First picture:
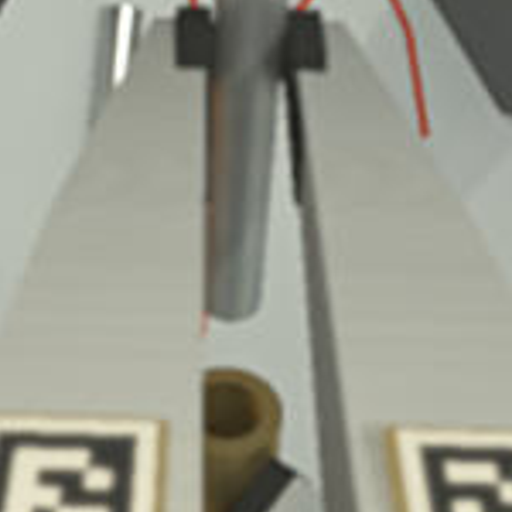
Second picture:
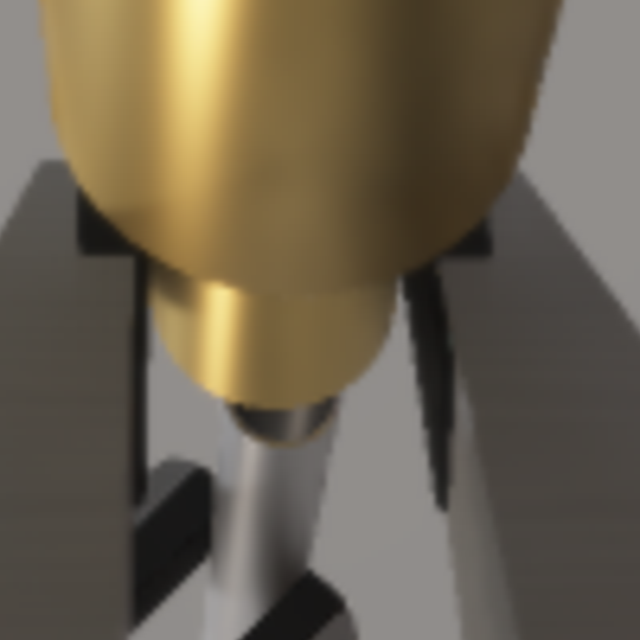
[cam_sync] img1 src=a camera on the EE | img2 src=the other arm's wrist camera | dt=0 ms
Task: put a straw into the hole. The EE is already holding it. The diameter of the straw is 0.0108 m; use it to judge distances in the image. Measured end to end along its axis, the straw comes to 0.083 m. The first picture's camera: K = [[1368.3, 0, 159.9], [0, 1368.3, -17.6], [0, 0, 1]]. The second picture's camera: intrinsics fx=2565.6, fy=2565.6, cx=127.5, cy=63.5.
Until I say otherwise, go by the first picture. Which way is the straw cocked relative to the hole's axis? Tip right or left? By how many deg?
Left, 1 degree
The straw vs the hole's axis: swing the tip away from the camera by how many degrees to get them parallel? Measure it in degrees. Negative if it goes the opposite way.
0
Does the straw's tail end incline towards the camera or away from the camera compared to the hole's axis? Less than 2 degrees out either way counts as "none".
none
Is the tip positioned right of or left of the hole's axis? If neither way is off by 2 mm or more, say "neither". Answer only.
neither
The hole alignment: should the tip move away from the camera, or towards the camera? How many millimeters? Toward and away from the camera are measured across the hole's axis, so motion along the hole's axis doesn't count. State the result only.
Towards, 2.1 mm
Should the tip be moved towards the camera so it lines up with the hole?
Yes
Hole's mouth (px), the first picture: (226, 409)
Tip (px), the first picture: (229, 298)
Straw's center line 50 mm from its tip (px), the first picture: (247, 53)
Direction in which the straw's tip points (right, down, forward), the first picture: [-0.03, 0.85, 0.52]
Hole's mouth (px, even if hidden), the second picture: (273, 294)
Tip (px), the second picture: (282, 391)
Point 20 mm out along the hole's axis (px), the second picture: (266, 385)
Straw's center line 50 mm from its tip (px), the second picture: (259, 558)
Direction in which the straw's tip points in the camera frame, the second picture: [0.00, -0.47, -0.88]
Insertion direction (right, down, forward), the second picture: [-0.02, -0.49, -0.87]
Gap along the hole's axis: 24.6 mm
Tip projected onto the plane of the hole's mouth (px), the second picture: (293, 279)
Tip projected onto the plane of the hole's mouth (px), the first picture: (225, 400)
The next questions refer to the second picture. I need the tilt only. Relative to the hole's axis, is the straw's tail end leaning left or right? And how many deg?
Left, 1 degree
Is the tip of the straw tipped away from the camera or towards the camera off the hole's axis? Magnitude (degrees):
Towards, 1 degree
